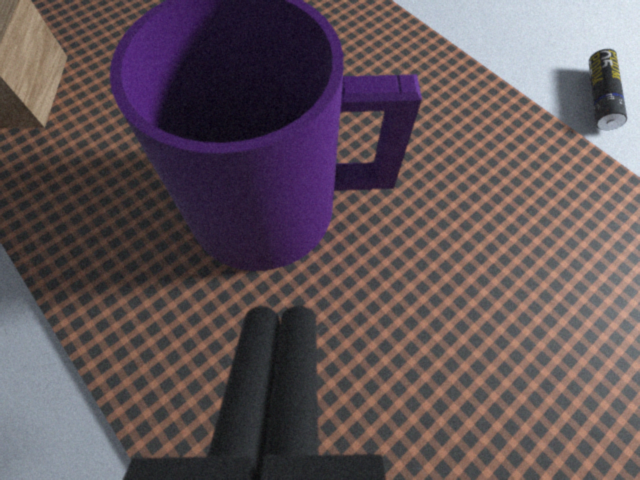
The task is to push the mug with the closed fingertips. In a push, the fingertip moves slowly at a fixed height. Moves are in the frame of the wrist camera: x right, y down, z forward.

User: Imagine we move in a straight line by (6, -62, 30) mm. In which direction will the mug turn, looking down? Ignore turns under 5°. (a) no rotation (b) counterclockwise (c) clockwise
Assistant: b
